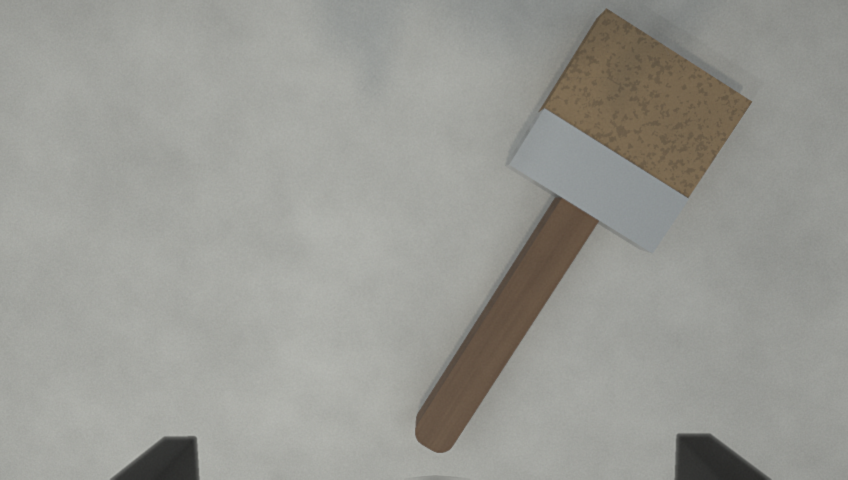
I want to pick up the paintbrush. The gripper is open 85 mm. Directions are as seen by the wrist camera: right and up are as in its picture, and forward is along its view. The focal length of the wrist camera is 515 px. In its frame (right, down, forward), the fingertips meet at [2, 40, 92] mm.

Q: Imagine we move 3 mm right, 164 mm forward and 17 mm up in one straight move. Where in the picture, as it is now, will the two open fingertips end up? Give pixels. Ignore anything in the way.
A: [347, 286] and [518, 285]

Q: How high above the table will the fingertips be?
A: -30 mm

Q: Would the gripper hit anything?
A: Yes
